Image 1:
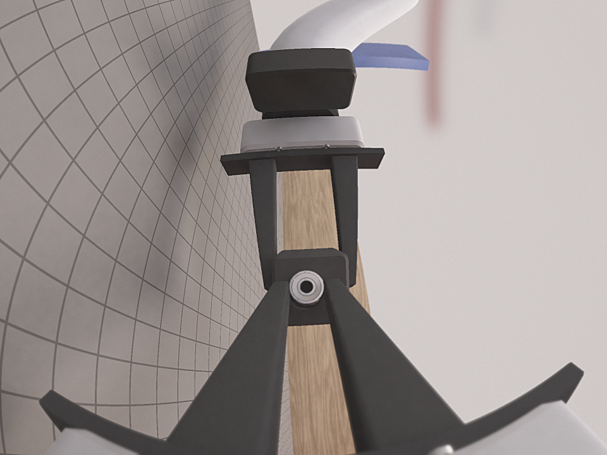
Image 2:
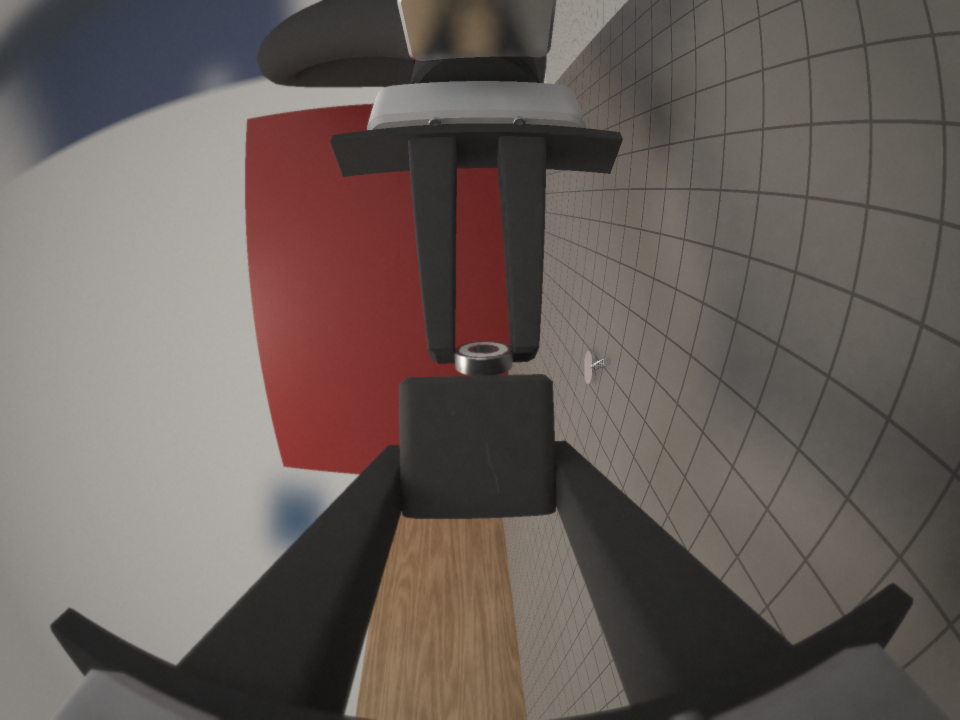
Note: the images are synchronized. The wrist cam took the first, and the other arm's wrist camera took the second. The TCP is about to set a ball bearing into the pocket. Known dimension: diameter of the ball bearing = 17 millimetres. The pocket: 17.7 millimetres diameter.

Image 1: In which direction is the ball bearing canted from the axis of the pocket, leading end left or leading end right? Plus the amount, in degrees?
1° right
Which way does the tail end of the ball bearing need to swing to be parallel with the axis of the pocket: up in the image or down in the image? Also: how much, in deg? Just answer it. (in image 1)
28° down
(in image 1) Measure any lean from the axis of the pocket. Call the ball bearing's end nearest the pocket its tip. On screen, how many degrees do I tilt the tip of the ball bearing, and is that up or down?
28°, up
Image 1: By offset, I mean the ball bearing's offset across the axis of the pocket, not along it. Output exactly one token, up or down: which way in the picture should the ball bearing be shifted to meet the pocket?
down
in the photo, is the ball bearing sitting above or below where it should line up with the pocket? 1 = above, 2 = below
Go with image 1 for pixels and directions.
1
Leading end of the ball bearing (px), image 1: x=306, y=289
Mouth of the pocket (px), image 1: x=304, y=292
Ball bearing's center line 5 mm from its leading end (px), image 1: x=306, y=286
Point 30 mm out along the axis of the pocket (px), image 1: x=305, y=310
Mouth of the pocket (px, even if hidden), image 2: x=487, y=382
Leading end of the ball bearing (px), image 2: x=483, y=365
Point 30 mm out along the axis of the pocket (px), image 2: x=484, y=287
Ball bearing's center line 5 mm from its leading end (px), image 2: x=483, y=349
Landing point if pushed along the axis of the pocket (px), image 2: x=484, y=381
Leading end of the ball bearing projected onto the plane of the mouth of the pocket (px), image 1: x=306, y=287
